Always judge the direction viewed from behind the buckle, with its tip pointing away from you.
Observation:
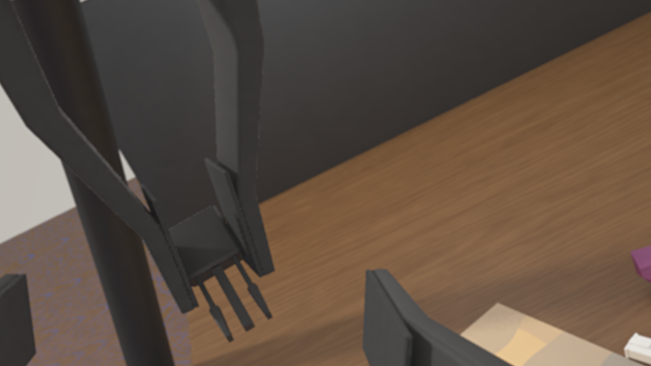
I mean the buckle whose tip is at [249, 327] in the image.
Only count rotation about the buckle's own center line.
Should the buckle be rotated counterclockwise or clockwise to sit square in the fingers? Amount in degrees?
counterclockwise, 9 degrees
